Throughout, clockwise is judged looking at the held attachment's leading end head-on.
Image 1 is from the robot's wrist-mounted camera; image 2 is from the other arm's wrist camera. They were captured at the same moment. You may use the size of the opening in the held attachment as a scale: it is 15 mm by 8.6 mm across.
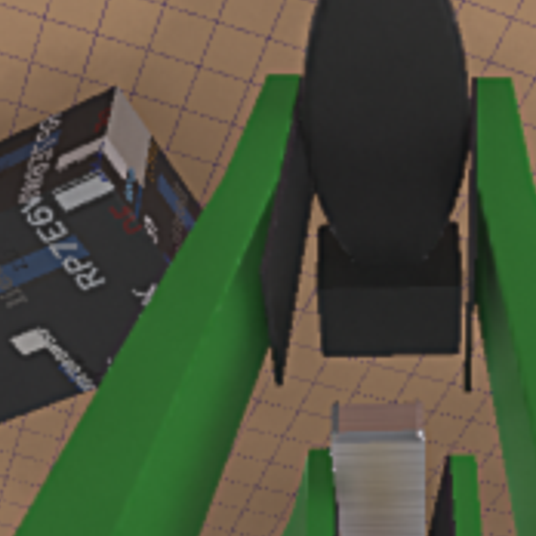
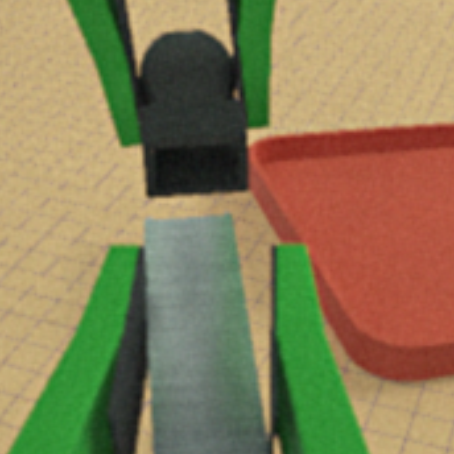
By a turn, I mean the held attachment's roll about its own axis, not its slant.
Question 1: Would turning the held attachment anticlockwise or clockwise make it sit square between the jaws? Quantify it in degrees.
5° anticlockwise
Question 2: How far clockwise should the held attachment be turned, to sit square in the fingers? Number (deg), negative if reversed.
-5
